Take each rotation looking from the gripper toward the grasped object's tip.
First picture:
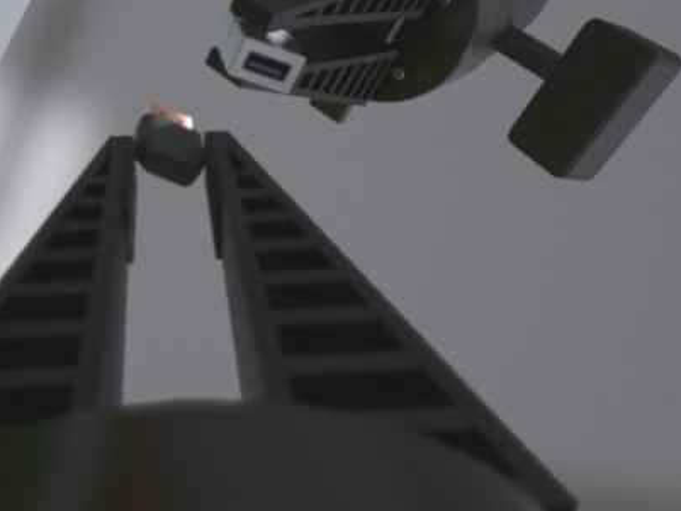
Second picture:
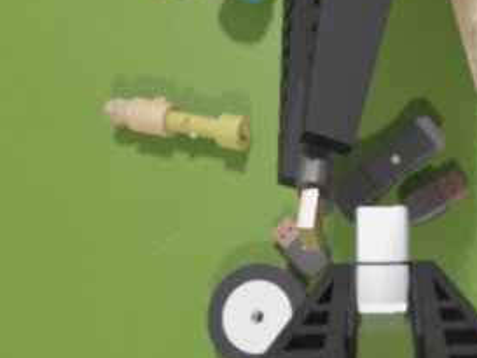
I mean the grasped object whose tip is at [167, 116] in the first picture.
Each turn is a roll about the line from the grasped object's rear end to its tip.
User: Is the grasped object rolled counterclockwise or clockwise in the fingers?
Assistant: Clockwise

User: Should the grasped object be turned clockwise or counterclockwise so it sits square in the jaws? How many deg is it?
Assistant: Counterclockwise, 27°

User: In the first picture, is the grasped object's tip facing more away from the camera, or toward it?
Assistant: Away
